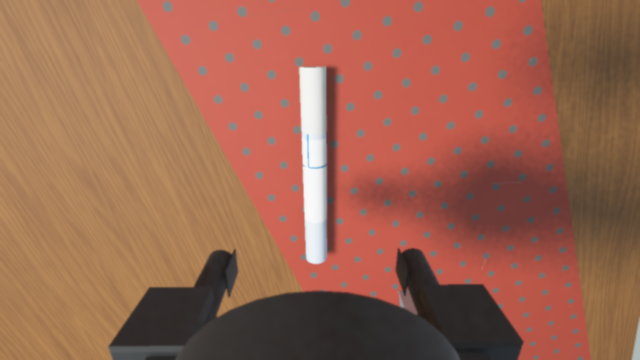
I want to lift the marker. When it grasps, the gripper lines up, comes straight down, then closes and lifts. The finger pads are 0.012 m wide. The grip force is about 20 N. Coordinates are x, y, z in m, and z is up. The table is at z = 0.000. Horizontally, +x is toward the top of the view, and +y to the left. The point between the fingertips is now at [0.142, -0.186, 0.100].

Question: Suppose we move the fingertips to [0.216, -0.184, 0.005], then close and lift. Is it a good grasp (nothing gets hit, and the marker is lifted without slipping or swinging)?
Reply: Yes
